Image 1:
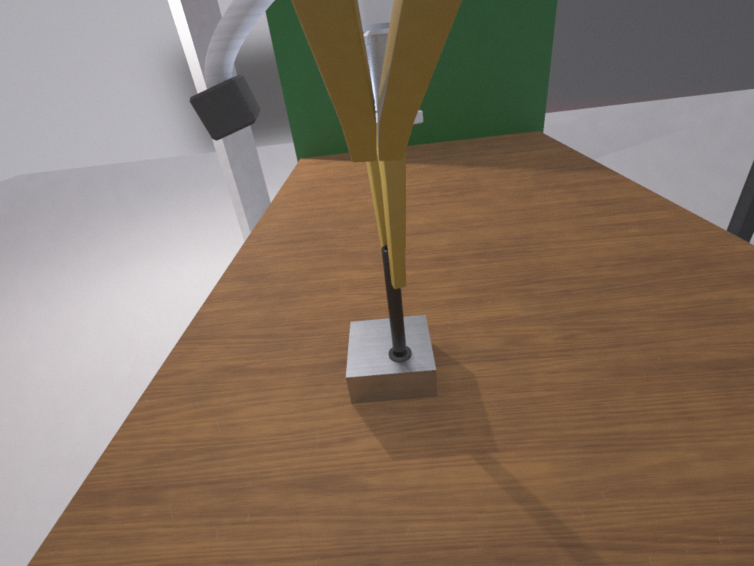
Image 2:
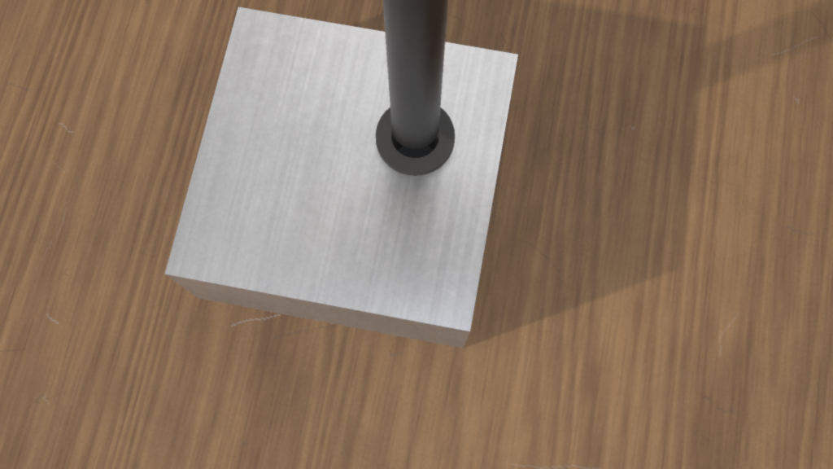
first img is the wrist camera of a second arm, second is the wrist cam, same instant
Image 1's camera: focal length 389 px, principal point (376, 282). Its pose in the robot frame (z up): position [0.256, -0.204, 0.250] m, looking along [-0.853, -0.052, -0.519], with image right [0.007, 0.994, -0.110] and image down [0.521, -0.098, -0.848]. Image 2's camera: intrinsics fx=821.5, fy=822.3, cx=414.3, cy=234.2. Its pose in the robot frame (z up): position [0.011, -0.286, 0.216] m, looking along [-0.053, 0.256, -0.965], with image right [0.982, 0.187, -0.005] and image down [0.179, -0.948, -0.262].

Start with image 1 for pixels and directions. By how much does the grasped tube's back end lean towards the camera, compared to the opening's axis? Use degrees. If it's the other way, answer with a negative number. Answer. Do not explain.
0
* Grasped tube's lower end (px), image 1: (399, 347)
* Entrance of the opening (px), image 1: (399, 352)
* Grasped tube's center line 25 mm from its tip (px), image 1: (397, 325)
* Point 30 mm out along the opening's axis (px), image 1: (397, 325)
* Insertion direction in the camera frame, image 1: [0.11, 0.85, 0.52]
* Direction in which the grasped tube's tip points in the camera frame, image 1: [0.11, 0.85, 0.52]
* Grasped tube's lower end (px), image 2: (415, 126)
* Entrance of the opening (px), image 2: (415, 135)
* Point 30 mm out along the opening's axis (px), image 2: (414, 84)
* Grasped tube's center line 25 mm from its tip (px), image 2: (415, 82)
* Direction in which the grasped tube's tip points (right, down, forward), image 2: [0.00, 0.26, 0.97]
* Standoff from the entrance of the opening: 5.6 mm
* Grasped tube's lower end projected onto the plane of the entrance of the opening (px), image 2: (415, 135)
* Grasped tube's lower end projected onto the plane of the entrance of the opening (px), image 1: (400, 352)
